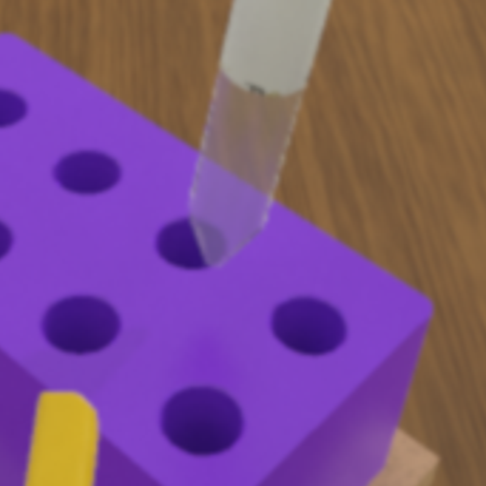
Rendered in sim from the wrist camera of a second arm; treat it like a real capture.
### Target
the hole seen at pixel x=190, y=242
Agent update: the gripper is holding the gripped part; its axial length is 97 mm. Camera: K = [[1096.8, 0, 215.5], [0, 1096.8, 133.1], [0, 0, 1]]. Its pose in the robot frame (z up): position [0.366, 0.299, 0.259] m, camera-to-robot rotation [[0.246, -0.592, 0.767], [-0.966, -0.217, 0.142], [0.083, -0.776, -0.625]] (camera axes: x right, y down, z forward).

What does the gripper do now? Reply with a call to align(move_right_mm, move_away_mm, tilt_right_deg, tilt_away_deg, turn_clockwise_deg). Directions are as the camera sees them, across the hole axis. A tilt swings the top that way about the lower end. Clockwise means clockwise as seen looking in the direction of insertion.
align(-5.3, 16.0, -5, 2, 0)

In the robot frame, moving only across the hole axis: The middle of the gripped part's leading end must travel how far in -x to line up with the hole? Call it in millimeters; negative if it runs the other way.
-14.8

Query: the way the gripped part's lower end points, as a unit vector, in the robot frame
[0.01, 0.10, -1.00]

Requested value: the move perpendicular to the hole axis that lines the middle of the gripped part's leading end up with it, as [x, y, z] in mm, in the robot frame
[14.8, 8.1, 0.0]

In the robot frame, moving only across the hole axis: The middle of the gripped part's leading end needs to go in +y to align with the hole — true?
yes

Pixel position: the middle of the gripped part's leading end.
[214, 260]

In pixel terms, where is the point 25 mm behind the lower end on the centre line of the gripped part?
[238, 168]

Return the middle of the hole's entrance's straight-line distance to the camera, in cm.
23.8 cm

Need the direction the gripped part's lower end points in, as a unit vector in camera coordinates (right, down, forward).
[-0.17, 0.75, 0.64]

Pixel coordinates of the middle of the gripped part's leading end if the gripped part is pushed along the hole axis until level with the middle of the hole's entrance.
[210, 299]

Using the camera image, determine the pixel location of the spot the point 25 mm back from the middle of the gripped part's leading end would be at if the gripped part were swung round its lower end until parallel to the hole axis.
[225, 164]
